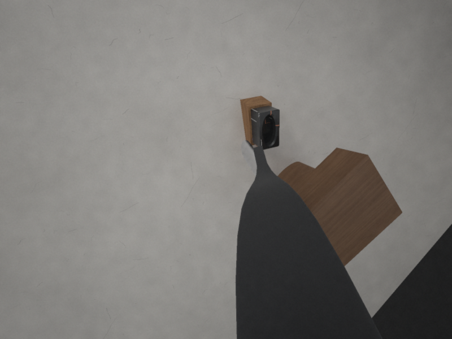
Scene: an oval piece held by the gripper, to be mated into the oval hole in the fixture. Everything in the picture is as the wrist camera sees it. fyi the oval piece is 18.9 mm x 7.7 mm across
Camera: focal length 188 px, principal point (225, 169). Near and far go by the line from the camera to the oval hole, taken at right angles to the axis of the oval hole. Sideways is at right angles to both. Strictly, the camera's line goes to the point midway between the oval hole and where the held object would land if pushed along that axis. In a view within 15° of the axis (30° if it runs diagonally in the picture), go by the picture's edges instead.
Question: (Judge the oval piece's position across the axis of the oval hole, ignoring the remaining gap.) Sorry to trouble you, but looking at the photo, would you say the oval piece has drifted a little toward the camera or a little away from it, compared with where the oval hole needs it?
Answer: toward

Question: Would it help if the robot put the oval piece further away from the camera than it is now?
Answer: Yes

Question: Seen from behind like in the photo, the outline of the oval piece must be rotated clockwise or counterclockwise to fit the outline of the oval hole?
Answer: clockwise

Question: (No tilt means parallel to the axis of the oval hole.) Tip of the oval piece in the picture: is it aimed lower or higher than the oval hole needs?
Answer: higher

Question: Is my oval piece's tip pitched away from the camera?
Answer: No.

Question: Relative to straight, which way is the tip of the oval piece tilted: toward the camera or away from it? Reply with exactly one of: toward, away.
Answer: toward

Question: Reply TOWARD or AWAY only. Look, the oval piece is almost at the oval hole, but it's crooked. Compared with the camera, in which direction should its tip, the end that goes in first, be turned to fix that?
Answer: AWAY

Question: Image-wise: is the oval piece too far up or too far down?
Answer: Too far down

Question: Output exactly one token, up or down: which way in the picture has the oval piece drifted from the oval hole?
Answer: down

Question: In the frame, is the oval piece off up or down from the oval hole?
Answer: down
